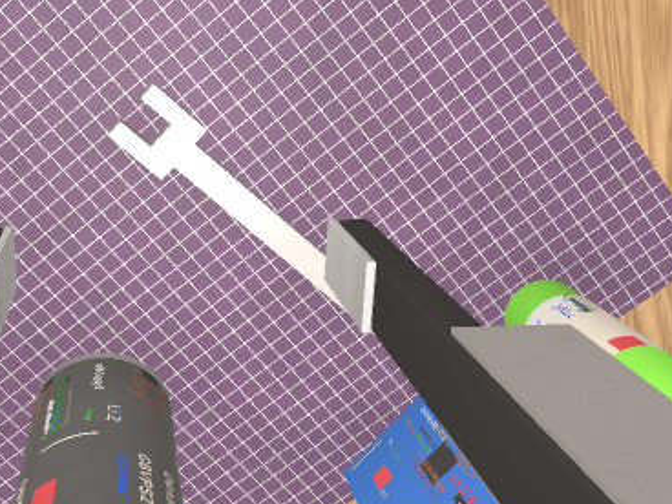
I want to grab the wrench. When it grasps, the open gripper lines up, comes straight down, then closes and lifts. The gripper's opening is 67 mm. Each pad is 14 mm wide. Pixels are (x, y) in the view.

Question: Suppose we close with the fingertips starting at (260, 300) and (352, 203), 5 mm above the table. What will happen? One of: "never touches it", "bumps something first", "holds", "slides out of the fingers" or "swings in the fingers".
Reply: holds
